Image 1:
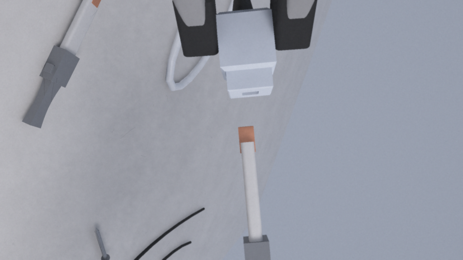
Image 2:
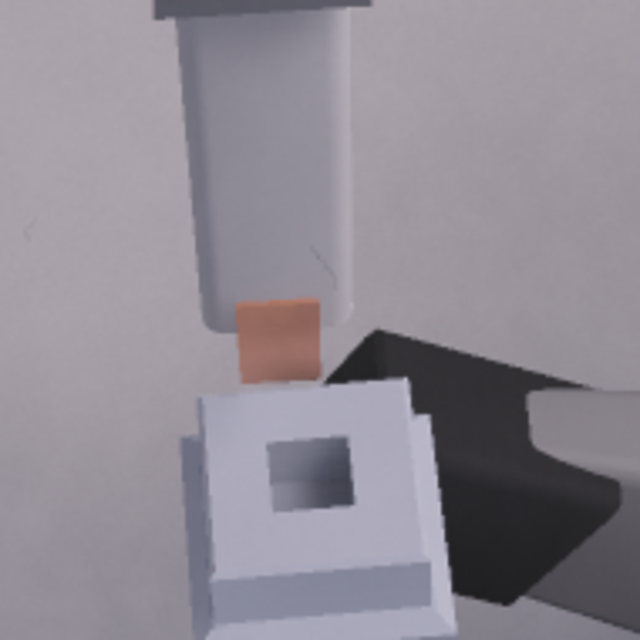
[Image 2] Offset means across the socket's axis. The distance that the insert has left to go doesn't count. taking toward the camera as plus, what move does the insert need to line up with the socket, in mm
+2.4 mm

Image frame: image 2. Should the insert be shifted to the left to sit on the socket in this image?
No

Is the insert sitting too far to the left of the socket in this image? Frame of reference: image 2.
Yes
